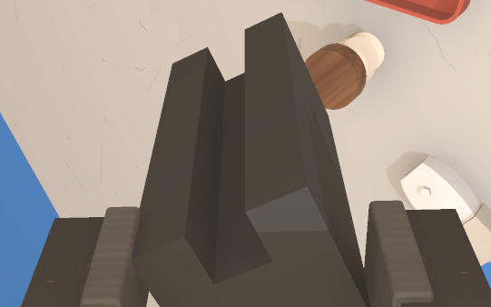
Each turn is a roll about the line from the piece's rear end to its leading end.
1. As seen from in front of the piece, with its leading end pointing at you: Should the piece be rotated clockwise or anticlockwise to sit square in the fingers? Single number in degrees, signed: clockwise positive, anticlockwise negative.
-24
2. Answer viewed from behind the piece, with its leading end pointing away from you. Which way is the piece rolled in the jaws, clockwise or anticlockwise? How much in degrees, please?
anticlockwise, 24°
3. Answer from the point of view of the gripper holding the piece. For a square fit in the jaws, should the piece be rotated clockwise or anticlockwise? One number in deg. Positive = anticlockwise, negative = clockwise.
-24
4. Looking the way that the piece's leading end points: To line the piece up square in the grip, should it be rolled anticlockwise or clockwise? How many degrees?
clockwise, 24°
